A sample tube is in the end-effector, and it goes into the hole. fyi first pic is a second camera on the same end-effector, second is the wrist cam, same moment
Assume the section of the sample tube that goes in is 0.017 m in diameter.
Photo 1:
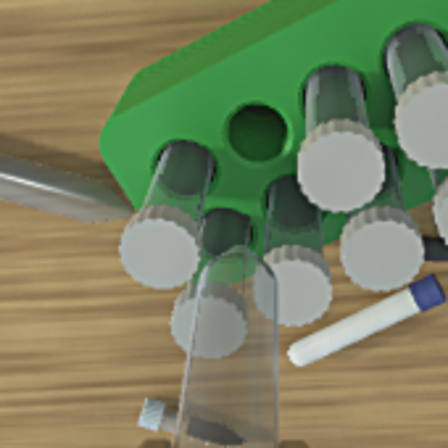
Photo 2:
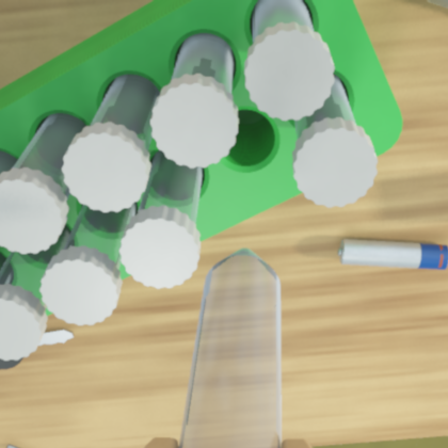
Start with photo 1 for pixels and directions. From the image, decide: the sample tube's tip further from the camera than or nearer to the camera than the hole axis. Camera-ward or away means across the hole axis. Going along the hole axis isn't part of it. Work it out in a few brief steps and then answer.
Photo 1: tip at (240, 252), hole at (257, 135)
Photo 2: tip at (244, 255), hole at (245, 140)
Let g be the gap along the axis, d the offset away from photo 1's camera, and s the offset to the right in photo 1
s ≈ -0.2 mm
In photo 1 it looks 26.4 mm out along the axis: 0.36 g + 0.93 d = 26.4
In photo 2 it looks 26.7 mm out along the axis: 0.34 g - 0.94 d - 0.1 s = 26.7
Solving: g = 75.8 mm, d = -1.0 mm
Final answer: Nearer
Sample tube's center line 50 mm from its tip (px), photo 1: (230, 390)
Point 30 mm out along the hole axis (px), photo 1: (252, 175)
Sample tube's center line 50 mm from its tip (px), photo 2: (234, 387)
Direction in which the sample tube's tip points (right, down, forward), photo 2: [0.01, -0.55, 0.83]
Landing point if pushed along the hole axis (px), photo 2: (245, 143)
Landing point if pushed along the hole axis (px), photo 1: (257, 131)
